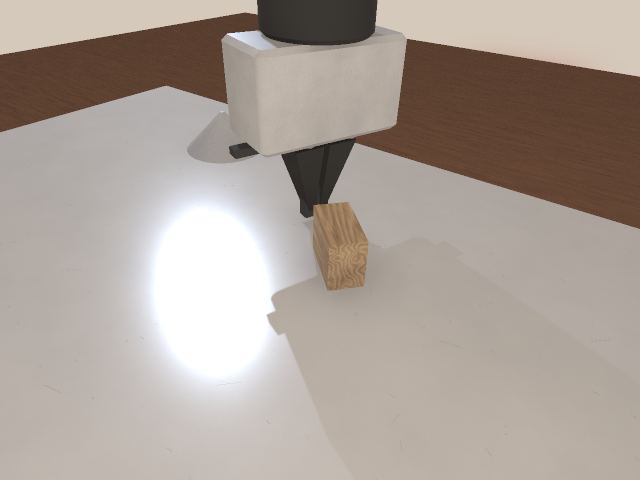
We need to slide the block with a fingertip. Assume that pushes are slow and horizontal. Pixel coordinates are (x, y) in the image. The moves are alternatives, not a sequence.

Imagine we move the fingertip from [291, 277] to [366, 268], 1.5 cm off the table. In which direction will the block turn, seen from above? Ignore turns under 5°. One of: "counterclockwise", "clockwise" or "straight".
counterclockwise

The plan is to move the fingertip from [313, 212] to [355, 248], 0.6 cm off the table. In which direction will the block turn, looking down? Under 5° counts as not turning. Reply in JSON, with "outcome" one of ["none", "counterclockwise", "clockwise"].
{"outcome": "clockwise"}

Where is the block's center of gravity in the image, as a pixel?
[338, 244]

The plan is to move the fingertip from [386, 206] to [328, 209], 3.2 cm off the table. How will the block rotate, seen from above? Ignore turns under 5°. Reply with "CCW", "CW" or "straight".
CCW

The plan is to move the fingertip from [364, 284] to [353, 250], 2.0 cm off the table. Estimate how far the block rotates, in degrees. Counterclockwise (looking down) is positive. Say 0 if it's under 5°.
21

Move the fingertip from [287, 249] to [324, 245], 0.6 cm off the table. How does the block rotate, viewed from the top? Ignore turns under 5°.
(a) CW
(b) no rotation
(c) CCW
a
